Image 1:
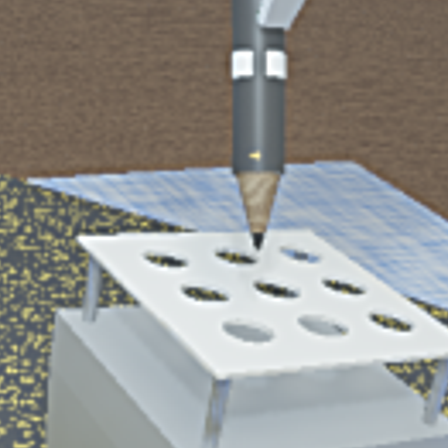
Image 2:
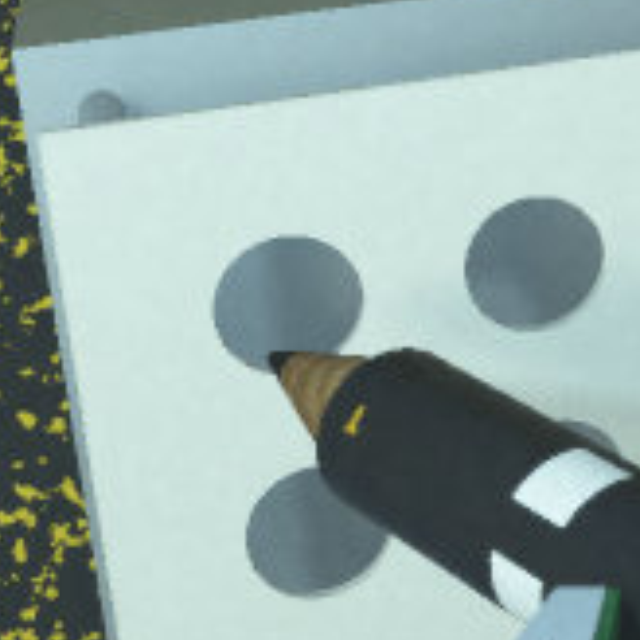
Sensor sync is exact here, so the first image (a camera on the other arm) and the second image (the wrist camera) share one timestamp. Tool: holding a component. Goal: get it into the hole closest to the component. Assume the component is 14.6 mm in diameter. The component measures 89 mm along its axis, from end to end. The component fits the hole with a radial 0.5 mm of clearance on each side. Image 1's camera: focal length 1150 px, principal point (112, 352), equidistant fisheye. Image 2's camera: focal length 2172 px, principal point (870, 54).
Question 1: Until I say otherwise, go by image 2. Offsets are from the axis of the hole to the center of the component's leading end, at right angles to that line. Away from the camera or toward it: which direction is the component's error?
Toward the camera.
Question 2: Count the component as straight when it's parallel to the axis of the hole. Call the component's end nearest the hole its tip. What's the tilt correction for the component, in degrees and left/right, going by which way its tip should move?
23.3° right
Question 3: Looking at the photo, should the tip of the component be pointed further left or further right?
It should be pointed further right.
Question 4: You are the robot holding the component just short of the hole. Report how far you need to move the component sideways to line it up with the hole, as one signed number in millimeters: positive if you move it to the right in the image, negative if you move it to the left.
+2 mm
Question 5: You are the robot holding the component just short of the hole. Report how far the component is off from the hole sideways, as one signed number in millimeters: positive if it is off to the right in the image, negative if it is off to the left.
-2 mm
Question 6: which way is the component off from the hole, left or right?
left
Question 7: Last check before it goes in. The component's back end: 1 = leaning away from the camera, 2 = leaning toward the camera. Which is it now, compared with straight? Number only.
1
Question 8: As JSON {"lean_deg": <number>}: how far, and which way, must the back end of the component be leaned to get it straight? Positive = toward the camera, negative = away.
{"lean_deg": 5.4}
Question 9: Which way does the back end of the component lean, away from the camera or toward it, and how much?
Away from the camera, 5.4 degrees.
